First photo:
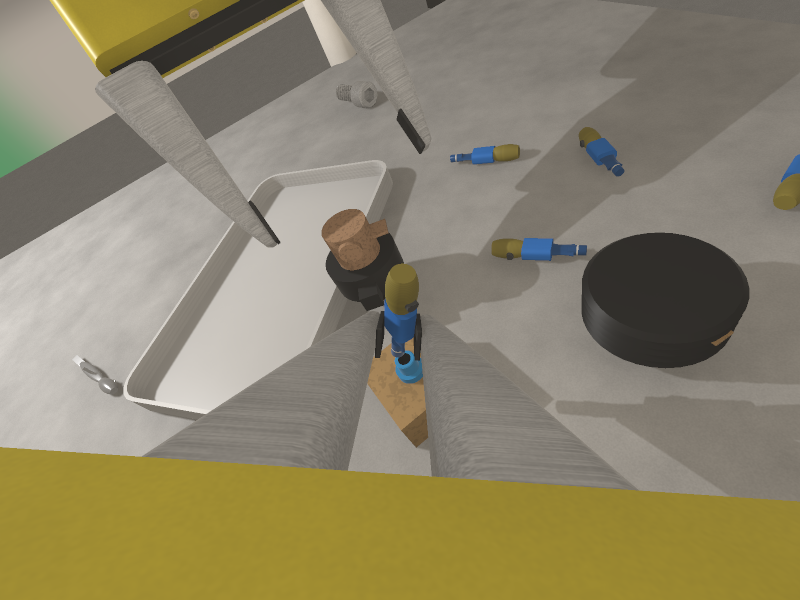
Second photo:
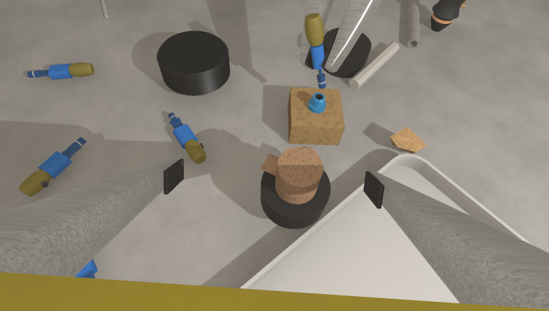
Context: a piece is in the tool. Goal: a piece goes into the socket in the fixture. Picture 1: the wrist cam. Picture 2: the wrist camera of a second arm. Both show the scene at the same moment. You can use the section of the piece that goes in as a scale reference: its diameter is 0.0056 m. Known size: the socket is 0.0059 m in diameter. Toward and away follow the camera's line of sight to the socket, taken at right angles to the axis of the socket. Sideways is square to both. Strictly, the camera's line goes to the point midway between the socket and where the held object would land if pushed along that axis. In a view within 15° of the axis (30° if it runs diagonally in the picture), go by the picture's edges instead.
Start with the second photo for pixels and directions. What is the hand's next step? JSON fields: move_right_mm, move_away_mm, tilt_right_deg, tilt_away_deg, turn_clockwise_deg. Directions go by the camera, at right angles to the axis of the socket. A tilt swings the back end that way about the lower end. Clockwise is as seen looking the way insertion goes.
{"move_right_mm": -0.6, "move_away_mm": -1.6, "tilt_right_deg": 19, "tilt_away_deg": -9, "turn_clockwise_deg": 0}
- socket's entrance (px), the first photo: (404, 358)
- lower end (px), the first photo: (397, 352)
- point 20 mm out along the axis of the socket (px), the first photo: (389, 334)
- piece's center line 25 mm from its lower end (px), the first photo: (399, 318)
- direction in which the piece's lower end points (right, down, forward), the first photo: [-0.04, 0.61, 0.79]
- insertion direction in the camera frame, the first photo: [0.32, 0.60, 0.74]
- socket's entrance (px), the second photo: (319, 96)
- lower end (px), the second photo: (322, 86)
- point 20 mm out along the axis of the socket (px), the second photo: (324, 76)
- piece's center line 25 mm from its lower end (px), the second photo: (317, 54)
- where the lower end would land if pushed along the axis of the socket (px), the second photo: (320, 95)
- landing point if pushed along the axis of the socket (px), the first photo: (404, 362)

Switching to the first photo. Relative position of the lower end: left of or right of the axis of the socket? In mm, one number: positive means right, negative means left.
-0.8
